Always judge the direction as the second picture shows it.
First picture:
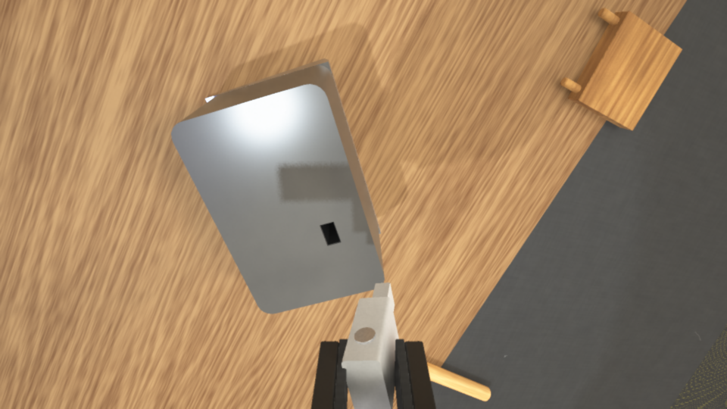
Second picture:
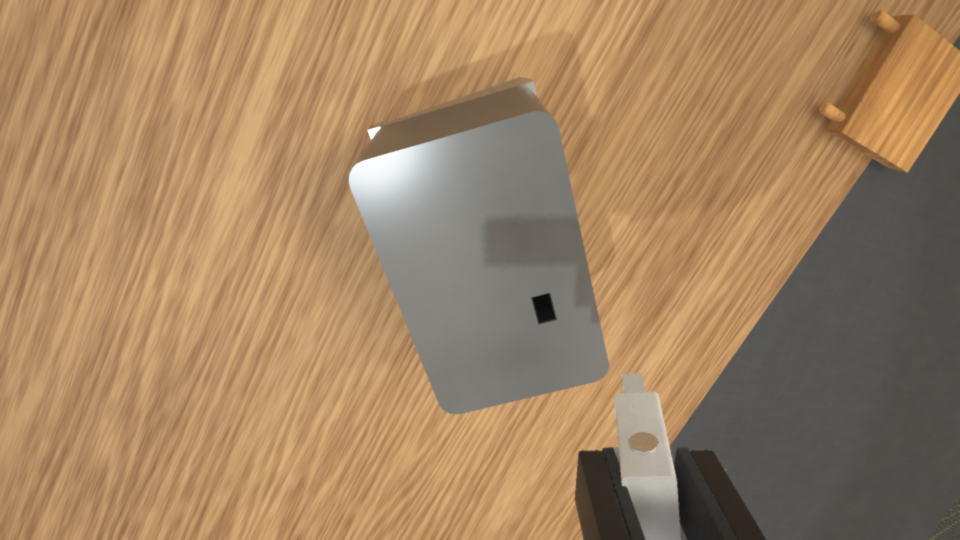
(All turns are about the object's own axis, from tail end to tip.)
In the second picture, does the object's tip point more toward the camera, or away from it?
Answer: away

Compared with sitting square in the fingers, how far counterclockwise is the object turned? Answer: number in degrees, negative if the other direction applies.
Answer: 11.4
